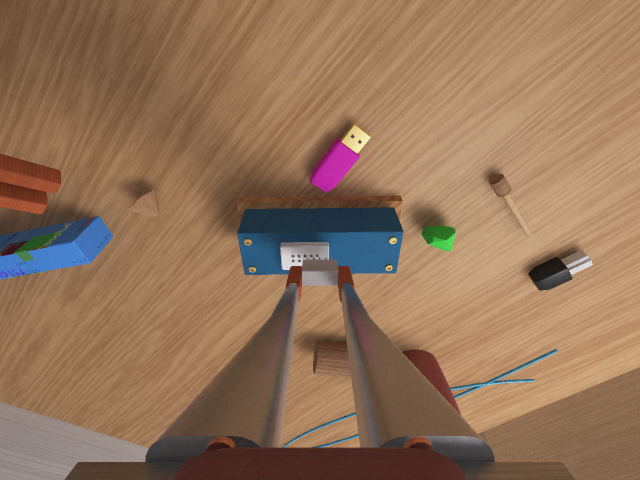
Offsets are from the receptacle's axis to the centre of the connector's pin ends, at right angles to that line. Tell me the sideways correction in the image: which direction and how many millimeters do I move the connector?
Left, 8.7 mm

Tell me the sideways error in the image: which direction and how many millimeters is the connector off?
Right, 8.7 mm

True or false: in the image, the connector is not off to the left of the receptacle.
True

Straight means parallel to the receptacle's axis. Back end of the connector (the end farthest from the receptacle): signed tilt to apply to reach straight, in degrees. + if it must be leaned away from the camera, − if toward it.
20°

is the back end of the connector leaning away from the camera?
no

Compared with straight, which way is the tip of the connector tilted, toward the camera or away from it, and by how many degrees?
Away from the camera, 20°
